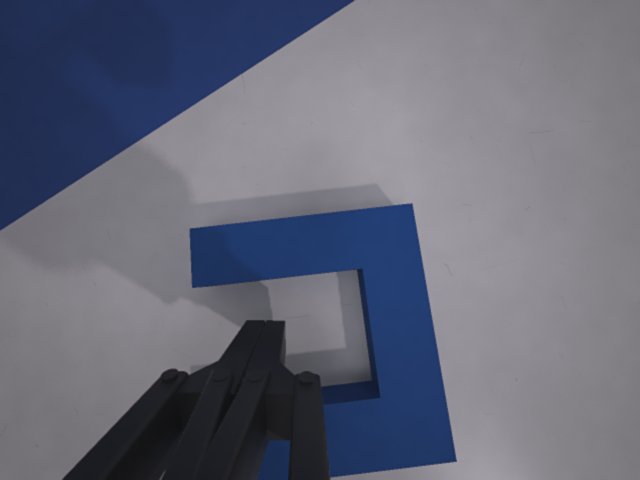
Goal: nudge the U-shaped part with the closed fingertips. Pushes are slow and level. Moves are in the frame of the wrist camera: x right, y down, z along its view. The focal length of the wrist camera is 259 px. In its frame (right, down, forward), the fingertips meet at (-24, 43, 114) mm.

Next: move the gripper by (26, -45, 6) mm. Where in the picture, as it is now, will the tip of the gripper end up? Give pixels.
(324, 235)

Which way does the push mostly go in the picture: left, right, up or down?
up

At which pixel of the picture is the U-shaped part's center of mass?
(331, 331)

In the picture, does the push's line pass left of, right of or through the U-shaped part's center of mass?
Left of it

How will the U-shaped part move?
It slides, and turns clockwise by about 15° (seen from above).
